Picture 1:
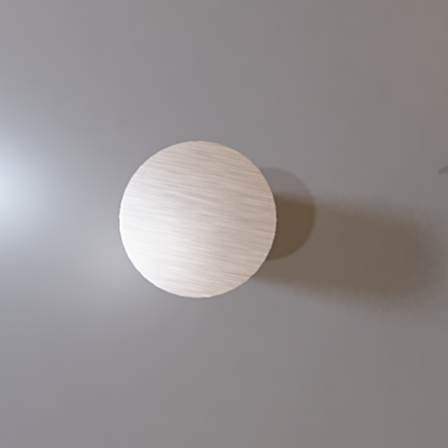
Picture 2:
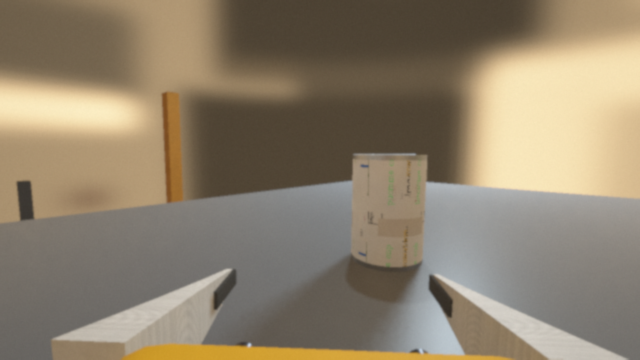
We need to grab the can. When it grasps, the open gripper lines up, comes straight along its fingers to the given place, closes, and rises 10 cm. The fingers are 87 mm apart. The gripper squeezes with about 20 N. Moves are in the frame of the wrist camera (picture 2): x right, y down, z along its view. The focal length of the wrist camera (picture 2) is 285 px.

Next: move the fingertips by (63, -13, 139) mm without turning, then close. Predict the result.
It slips out as the fingers close.
